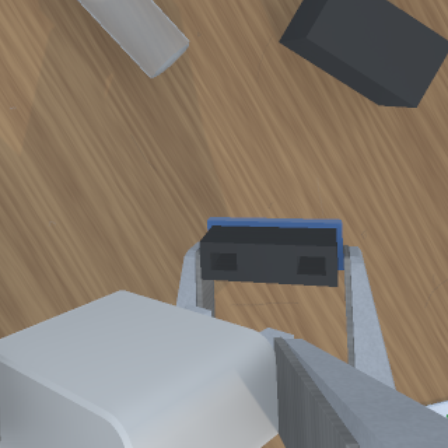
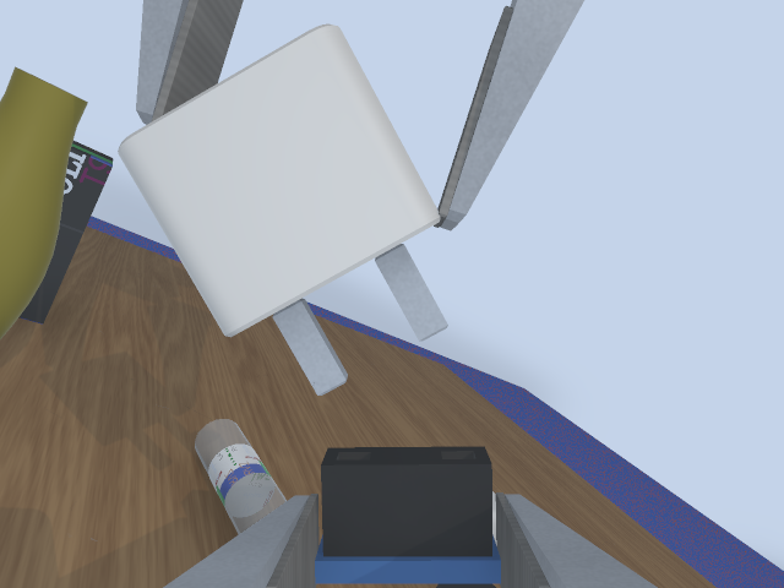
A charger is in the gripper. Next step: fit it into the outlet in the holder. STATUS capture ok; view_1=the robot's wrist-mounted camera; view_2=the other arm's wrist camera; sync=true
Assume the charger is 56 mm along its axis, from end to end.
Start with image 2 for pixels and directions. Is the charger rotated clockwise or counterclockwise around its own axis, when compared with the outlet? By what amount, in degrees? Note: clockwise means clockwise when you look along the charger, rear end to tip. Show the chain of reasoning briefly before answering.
Across its tip, its midline runs from [320, 394] to [448, 325]
Matched to the outlet, that would run from [320, 394] to [448, 325]
So it's rolled about 0°
Answer: 0 deg
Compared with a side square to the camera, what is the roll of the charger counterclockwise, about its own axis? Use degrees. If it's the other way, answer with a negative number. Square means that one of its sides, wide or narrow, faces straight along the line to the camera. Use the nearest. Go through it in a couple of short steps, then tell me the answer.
Across its tip, its midline runs from [320, 394] to [448, 325]
Square to the camera, that would run from [319, 397] to [447, 324]
So it's rolled about 7° clockwise
Answer: -7
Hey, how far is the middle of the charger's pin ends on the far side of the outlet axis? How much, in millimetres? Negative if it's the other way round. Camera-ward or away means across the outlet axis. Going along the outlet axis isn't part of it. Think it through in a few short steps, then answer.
Image 2: tip at [383, 360], outlet at [406, 455]
Image 1: tip at [240, 326], outlet at [266, 263]
Let g be the gap along the axis, d the offset away from image 2's camera, and s the offset to the right in image 2
s ≈ -4.1 mm
In image 2 it looks 17.6 mm out along the axis: 0.94 g + 0.35 d + 0.01 s = 17.6
In image 1 it looks 15.4 mm out along the axis: 0.3 g - 0.88 d - 0.36 s = 15.4
Solving: g = 21.9 mm, d = -8.4 mm
Answer: -8.4
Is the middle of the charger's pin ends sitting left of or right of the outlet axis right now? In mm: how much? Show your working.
Tip at [383, 360], outlet at [406, 455]
Gap along the axis ≈ 21.9 mm
Pushed straight in, it lands at [385, 471]
Its miss has a component of 20.4 px left
Scale that way ≈ 4.92 px/mm
Offset = 20.4 / 4.92 = 4.1 mm
Answer: Left, 4.1 mm
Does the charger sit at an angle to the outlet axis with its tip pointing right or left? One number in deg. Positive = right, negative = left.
28
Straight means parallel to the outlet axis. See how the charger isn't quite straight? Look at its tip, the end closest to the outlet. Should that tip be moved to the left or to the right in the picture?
Left
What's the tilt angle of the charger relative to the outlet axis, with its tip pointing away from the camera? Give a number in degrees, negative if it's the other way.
1
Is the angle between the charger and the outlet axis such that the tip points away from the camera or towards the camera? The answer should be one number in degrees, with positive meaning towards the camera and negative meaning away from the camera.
-1
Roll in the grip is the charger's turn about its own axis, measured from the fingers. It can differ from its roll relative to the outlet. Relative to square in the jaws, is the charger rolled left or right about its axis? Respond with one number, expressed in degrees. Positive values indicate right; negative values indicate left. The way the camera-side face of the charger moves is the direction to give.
3
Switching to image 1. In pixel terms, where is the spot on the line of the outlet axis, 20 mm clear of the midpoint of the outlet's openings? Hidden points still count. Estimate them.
[257, 288]
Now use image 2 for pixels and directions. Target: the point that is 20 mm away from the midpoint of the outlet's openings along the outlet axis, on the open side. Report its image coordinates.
[404, 361]
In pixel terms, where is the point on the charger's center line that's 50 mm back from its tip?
[253, 128]
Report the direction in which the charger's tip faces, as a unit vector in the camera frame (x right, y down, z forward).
[0.48, 0.87, 0.08]
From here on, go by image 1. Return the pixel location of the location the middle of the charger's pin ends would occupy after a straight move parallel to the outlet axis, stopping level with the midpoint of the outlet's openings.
[252, 294]
